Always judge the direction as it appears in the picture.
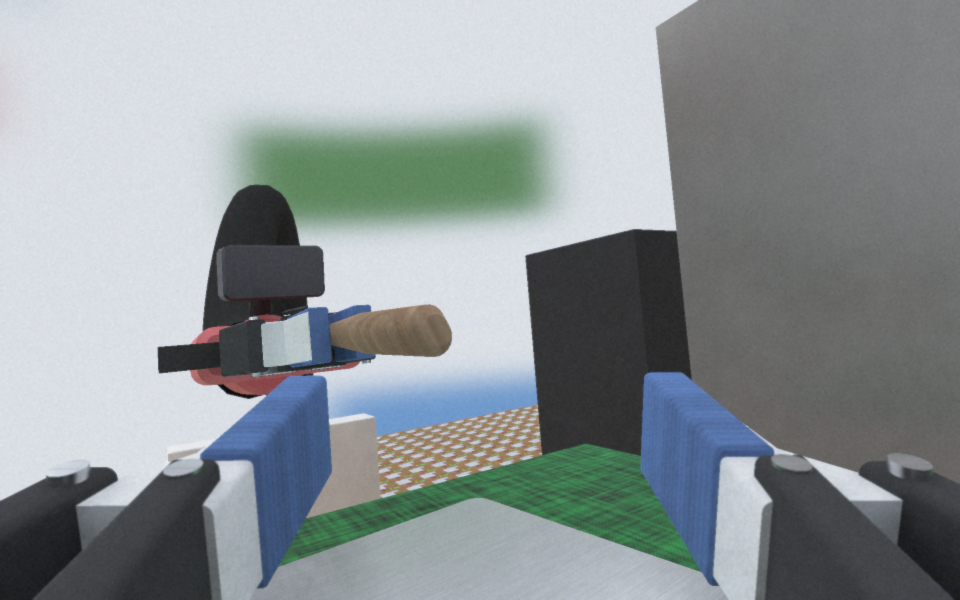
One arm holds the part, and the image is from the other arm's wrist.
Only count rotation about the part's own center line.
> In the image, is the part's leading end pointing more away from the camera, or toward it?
Toward
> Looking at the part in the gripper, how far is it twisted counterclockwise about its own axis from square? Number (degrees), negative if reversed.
27.3
